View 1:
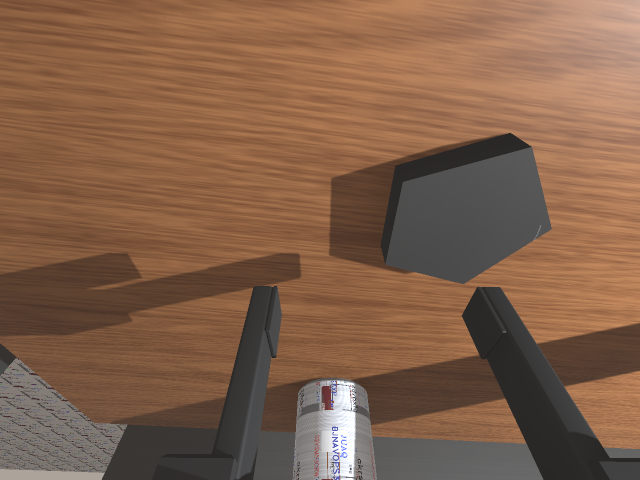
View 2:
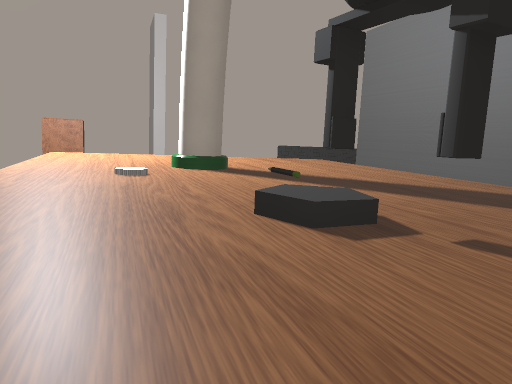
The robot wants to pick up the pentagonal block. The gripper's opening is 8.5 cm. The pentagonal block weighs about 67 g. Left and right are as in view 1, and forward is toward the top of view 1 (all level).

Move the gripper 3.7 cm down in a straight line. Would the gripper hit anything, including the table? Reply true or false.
true
